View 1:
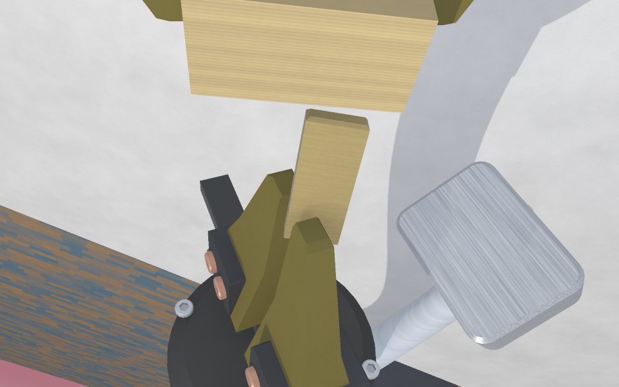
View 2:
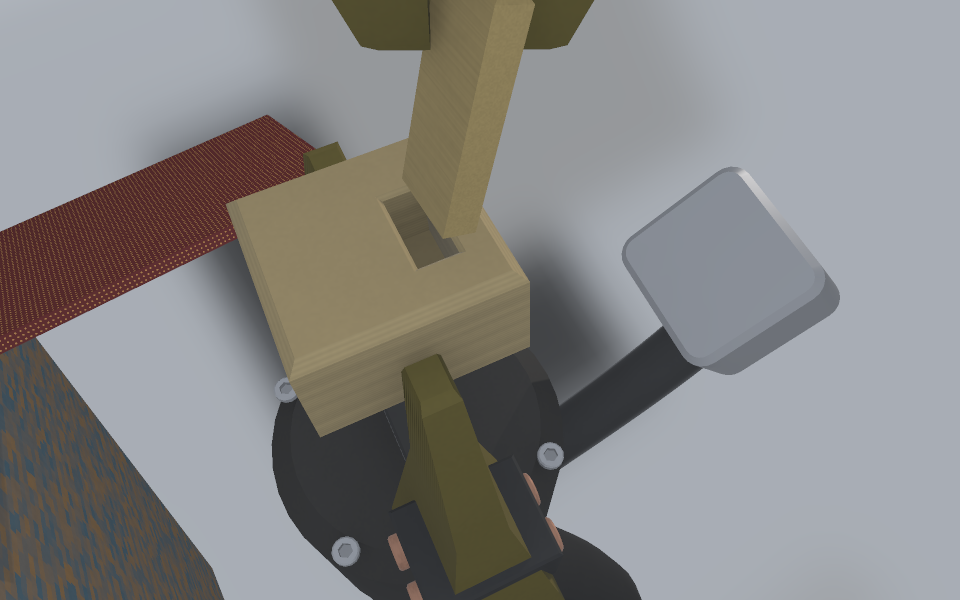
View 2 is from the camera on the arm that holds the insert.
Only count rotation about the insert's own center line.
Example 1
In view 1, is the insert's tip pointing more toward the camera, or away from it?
Toward
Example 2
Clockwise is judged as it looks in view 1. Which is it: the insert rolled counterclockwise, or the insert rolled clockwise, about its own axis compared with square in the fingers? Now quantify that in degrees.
Clockwise, 27 degrees
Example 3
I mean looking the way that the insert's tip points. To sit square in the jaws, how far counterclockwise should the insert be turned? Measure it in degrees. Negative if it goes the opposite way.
-27
